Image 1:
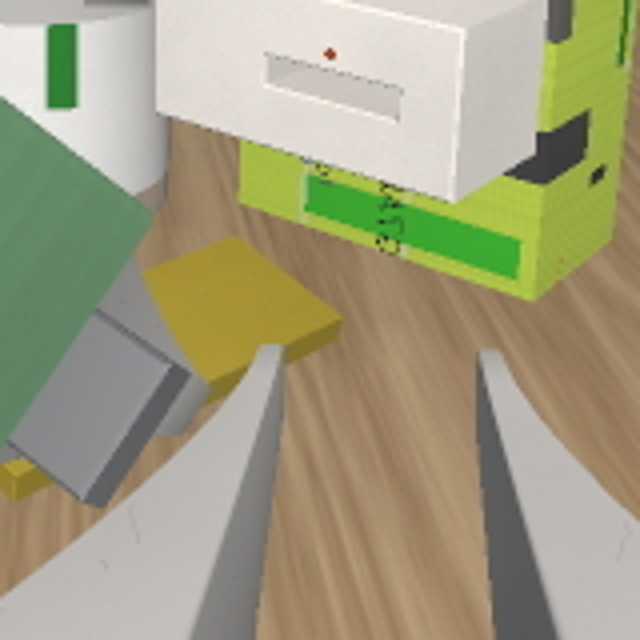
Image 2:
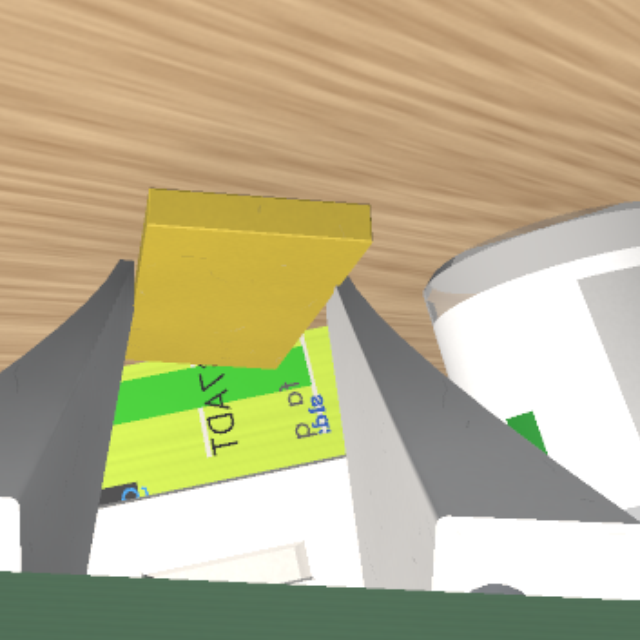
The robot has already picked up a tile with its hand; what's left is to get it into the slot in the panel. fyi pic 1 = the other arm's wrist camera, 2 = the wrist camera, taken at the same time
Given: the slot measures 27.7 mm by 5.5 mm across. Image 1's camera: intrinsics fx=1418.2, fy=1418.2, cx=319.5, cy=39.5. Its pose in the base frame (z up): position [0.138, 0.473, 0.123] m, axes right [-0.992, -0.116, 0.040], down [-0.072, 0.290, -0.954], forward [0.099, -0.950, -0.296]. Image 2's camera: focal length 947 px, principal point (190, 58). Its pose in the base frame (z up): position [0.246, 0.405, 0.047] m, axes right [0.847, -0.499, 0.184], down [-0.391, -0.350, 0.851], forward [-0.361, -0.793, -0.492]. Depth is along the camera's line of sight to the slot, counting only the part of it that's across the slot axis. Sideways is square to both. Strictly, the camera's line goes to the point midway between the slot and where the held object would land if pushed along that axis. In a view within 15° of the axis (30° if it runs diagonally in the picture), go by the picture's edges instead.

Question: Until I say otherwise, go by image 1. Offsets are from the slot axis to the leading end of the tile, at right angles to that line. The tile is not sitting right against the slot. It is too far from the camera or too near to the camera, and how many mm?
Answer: Too far from the camera, by 23 mm.
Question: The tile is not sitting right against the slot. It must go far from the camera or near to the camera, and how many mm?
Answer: Near to the camera, by 23 mm.
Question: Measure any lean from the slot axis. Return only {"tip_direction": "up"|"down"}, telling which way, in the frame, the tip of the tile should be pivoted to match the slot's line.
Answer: {"tip_direction": "up"}
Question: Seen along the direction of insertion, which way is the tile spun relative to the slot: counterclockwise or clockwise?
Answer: It's spun clockwise.
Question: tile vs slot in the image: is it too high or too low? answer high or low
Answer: low
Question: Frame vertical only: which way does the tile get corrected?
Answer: Toward the top
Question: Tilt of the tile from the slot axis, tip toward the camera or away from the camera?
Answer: toward
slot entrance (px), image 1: (329, 87)
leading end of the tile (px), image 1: (286, 285)
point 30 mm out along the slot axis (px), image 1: (217, 135)
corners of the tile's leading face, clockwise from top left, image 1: (236, 234), (344, 316), (338, 339), (231, 256)
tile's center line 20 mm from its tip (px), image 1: (201, 323)
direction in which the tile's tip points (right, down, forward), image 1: [0.68, -0.19, 0.71]
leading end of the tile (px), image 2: (201, 351)
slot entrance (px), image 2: (227, 575)
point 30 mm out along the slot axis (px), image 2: (228, 571)
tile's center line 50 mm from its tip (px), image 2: (240, 259)
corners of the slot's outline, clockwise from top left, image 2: (143, 574), (304, 540), (312, 576), (149, 611)
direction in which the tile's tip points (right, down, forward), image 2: [-0.10, 0.51, 0.85]
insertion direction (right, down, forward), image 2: [0.03, 0.49, 0.87]
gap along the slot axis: 7 mm
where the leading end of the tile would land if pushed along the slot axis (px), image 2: (201, 359)
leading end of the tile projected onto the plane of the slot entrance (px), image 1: (310, 271)
